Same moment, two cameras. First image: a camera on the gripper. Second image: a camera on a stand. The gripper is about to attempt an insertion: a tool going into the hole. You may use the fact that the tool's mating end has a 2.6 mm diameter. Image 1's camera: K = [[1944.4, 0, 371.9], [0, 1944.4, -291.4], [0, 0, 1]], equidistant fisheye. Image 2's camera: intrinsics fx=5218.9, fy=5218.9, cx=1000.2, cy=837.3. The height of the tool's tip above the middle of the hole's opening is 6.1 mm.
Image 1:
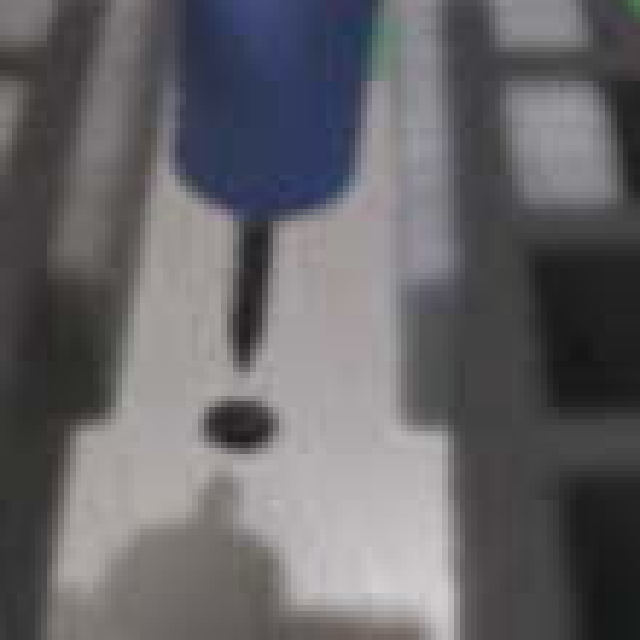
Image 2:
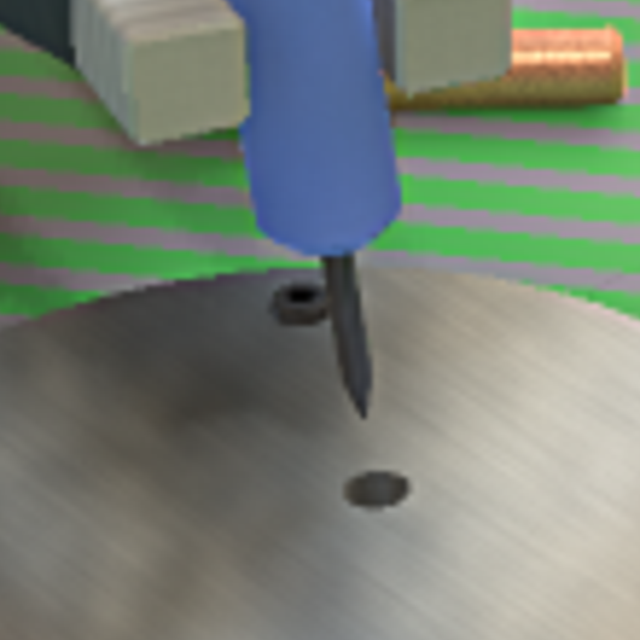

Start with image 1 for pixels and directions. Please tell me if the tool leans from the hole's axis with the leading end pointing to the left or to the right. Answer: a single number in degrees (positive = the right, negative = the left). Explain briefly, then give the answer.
Leading end at [241, 375]
20 mm back along its center line: [264, 147]
If it were straight, that would be at [246, 139]
The difference has a component of 18.2 px to the right
At about 16.34 px/mm, that's 18.2 / 16.34 = 1.1 mm
Its tail end leans asin(1.1 / 20) = 3° that way, so its leading end points to the left
So: -3
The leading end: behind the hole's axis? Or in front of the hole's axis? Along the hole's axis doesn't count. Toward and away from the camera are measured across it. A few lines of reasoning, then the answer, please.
Image 1: leading end at [241, 375], hole at [239, 425]
Image 2: leading end at [364, 418], hole at [376, 489]
Let g be the gap along the axis, d the offset away from image 1's camera, and s the offset to the right in image 1
s ≈ 0.0 mm
In image 1 it looks 3.4 mm out along the axis: 0.71 g + 0.7 d = 3.4
In image 2 it looks 5.8 mm out along the axis: 0.85 g - 0.49 d - 0.19 s = 5.8
Solving: g = 6.1 mm, d = -1.3 mm
So: In front
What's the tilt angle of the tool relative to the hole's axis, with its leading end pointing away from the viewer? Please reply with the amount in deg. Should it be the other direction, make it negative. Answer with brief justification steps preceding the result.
If it were straight, the tool would be seen about 47° from end-on
It's seen about 45° from end-on
Its tail end leans 47 - 45 = 2° toward the viewer, so its leading end points away from the viewer
So: +2
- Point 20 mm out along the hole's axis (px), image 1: [245, 203]
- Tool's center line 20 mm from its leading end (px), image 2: [327, 200]
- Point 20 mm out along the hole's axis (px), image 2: [357, 275]
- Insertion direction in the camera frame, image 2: [0.01, 0.81, 0.59]
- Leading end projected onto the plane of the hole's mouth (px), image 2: [370, 482]
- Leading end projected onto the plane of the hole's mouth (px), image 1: [239, 438]
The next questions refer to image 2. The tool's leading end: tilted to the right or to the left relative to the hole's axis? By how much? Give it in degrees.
4° right
